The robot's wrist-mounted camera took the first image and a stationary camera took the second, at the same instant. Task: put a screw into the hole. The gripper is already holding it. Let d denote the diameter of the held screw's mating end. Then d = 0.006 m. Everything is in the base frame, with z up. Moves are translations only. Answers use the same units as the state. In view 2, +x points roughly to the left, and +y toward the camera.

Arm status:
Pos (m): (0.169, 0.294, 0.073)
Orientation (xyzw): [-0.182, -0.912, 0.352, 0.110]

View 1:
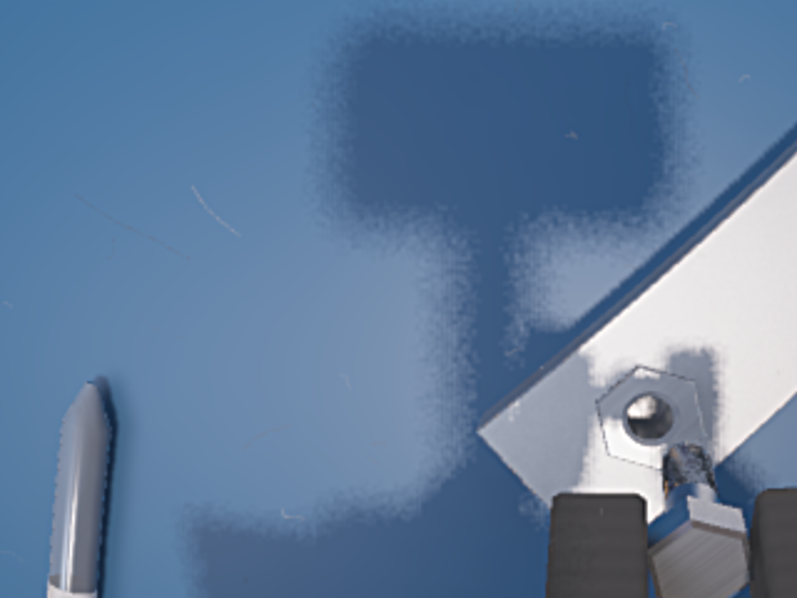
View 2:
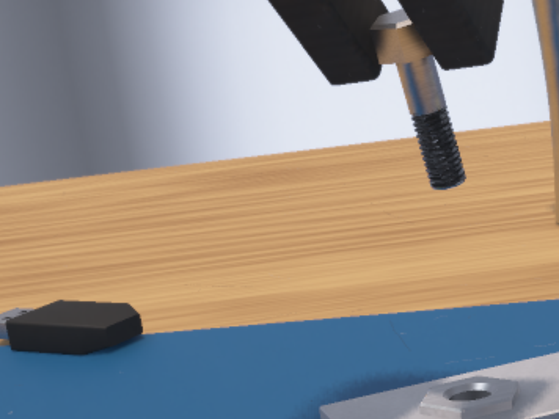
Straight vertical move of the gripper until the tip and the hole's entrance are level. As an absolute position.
(0.169, 0.294, 0.038)
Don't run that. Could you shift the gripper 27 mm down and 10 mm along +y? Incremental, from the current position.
(0.000, 0.010, -0.027)
